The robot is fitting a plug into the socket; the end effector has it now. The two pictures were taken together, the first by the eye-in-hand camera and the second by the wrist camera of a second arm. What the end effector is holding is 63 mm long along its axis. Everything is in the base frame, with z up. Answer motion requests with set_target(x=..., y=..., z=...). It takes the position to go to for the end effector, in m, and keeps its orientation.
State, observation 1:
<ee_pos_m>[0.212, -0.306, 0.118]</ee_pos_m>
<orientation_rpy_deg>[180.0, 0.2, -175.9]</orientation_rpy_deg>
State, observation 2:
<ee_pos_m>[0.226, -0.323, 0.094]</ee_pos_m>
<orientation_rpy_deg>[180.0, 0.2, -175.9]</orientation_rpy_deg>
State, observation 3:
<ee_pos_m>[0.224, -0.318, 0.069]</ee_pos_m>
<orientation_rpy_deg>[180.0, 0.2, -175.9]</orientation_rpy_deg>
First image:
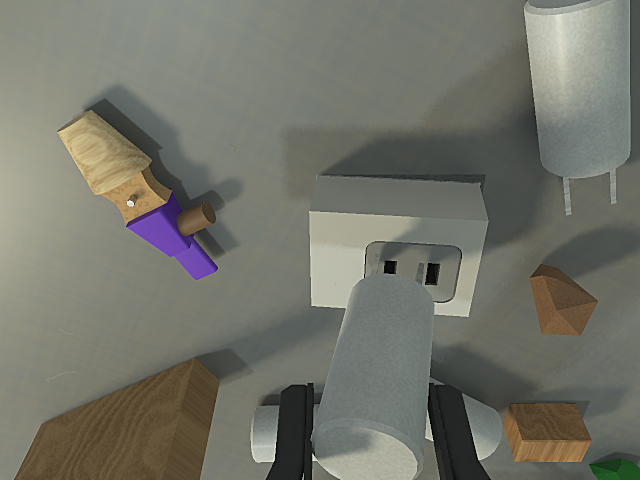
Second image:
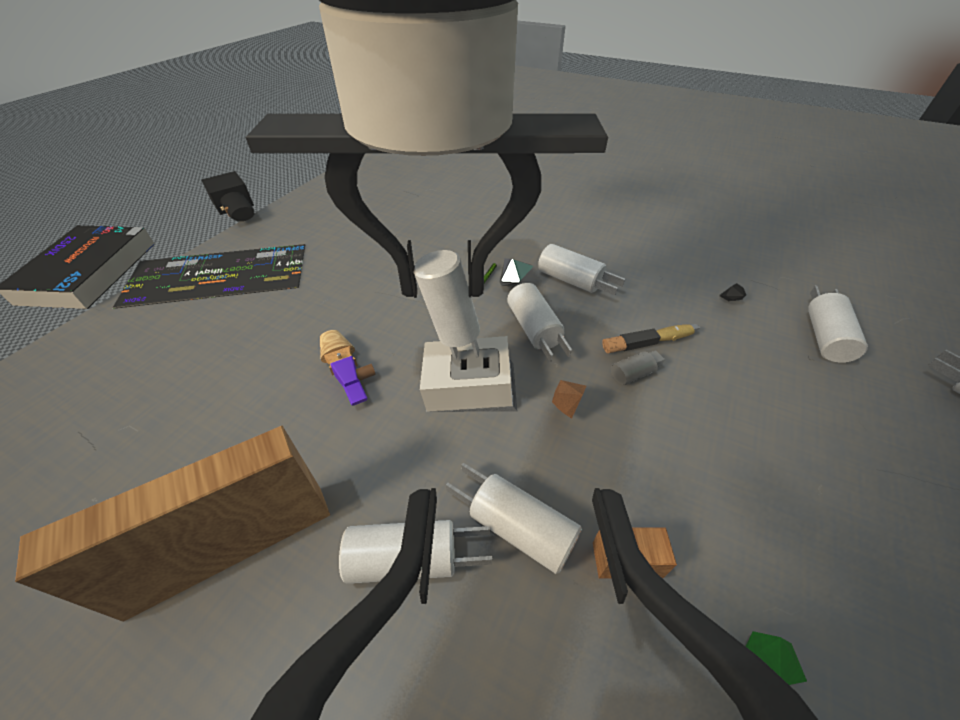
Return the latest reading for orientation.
[180.0, 0.2, -175.9]
